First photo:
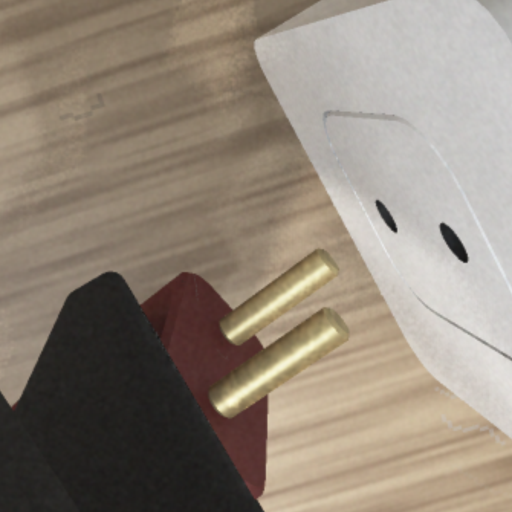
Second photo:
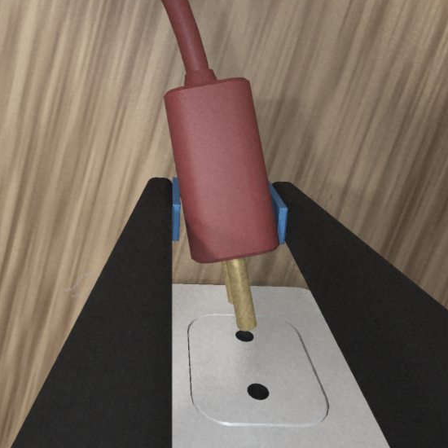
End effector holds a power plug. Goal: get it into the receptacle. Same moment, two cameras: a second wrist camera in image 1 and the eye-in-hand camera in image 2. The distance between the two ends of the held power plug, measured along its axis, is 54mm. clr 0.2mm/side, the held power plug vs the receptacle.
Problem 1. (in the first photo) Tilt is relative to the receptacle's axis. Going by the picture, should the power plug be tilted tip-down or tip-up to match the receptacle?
tip-down
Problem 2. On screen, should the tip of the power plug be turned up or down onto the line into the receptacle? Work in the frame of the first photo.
down
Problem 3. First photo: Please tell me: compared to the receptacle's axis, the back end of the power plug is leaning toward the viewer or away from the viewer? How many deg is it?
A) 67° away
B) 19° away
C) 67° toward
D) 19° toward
B
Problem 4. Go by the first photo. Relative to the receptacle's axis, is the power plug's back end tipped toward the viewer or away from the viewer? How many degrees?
away, 19°
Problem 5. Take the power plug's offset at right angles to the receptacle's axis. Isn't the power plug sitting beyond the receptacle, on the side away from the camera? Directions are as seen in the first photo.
Yes
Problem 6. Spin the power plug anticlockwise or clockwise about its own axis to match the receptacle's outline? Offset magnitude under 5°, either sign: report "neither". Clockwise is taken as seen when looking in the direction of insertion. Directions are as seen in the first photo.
neither
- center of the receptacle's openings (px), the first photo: (416, 228)
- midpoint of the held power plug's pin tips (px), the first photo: (334, 287)
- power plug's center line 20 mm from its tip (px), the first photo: (206, 377)
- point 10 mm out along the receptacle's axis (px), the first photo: (338, 272)
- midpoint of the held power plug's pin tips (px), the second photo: (241, 314)
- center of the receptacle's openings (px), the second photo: (250, 361)
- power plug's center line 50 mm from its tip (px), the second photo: (205, 113)
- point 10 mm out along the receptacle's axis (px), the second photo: (253, 324)
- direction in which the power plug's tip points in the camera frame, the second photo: [0.17, 0.98, -0.07]
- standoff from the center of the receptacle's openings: 10.6 mm
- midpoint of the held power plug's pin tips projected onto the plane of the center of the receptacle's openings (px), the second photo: (238, 352)
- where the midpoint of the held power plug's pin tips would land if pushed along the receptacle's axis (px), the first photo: (415, 242)
